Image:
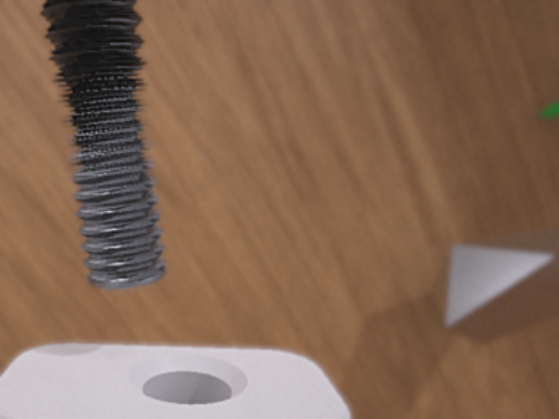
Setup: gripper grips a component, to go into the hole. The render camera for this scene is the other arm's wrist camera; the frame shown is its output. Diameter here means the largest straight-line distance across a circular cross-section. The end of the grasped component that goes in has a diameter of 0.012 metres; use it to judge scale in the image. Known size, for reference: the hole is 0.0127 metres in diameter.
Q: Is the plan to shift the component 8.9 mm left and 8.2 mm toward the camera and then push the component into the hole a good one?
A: No. That move goes the wrong way. Tilt the component's back end 7 degrees right and 4 degrees away from the camera, pivoting on its tip. Move the component 8.9 mm right and 8.2 mm toward the camera. Then slide it straight in.
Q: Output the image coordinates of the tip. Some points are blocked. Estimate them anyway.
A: [127, 277]
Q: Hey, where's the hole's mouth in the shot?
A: [187, 376]
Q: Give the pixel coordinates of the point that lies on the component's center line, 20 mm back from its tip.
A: [106, 125]
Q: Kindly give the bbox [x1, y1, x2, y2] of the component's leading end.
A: [87, 266, 166, 290]
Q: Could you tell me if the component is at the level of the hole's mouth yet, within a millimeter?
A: No
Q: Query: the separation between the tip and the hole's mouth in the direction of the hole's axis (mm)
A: 11.9
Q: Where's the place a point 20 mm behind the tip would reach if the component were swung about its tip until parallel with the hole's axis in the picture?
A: [126, 125]
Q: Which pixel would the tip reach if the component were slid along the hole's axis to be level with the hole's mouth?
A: [127, 353]
